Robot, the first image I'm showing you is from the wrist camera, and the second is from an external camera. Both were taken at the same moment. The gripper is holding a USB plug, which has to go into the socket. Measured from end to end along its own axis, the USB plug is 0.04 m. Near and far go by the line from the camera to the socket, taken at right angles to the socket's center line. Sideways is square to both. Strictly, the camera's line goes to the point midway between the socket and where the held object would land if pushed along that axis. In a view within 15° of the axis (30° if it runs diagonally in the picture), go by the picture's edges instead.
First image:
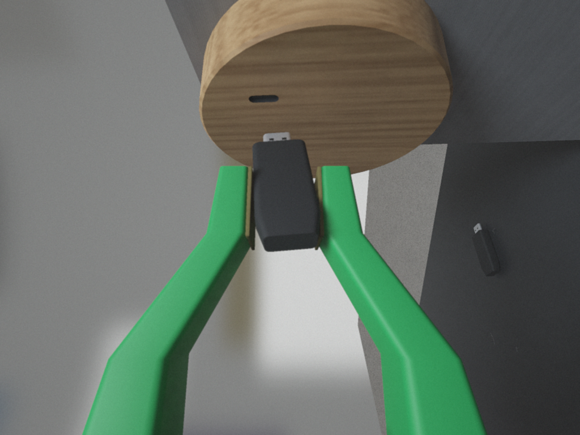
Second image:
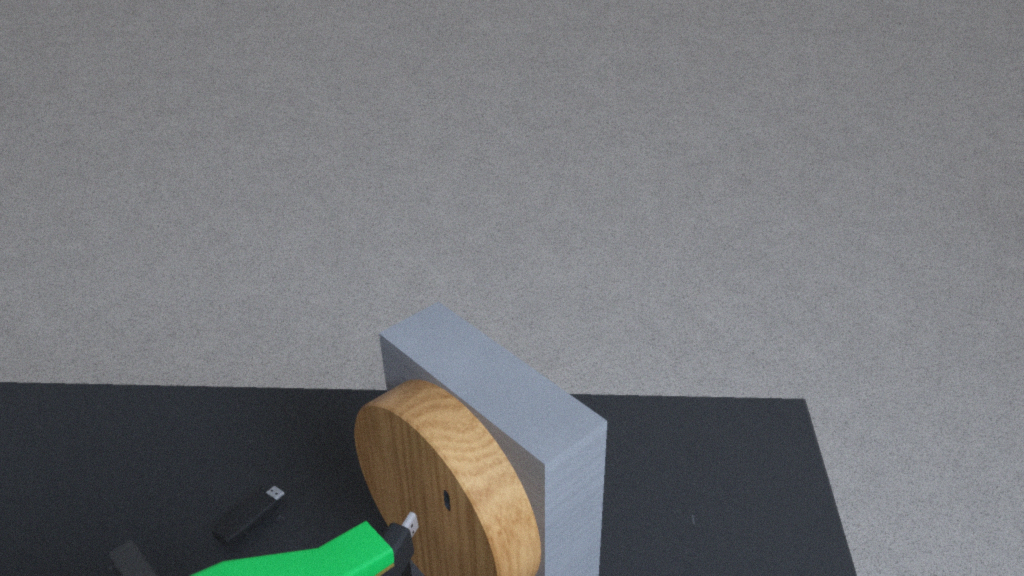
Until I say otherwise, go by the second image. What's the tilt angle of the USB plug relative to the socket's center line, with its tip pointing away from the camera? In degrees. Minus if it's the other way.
8

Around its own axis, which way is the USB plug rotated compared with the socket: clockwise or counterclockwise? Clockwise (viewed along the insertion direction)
clockwise

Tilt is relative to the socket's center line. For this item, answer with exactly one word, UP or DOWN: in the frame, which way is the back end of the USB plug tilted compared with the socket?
DOWN

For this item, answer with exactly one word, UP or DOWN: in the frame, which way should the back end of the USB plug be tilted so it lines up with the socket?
UP

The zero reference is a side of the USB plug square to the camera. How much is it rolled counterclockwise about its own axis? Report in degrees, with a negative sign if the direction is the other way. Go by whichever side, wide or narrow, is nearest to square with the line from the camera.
23

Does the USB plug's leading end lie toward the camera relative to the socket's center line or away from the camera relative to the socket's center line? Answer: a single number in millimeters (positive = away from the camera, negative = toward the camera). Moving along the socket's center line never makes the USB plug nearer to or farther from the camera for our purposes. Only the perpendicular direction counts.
5.3
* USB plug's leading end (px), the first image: [277, 136]
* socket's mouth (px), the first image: [263, 98]
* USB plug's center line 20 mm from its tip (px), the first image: [282, 181]
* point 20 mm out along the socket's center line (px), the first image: [262, 158]
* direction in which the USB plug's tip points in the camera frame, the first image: [-0.09, -0.73, 0.67]
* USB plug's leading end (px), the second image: [414, 519]
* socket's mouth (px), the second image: [446, 500]
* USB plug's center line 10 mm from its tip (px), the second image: [398, 544]
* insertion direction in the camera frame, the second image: [0.74, -0.41, 0.53]
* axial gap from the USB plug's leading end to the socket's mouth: 10.5 mm
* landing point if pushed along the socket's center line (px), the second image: [440, 501]
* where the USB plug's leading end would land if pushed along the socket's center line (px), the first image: [277, 106]
